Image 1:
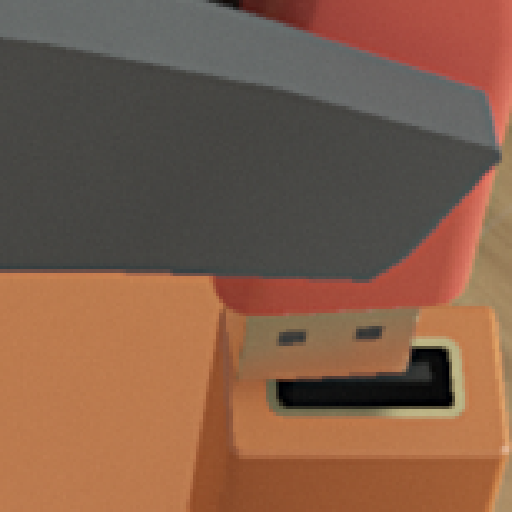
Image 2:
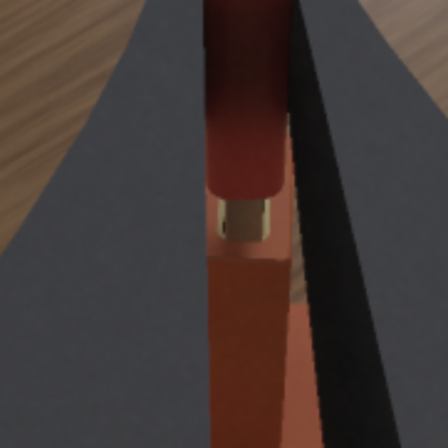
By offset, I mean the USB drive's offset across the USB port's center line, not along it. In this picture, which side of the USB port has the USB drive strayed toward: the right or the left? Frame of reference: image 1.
It has strayed toward the left.
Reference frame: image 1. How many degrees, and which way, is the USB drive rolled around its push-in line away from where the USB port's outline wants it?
4° counterclockwise.
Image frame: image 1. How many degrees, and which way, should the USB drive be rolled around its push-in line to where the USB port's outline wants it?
4° clockwise.
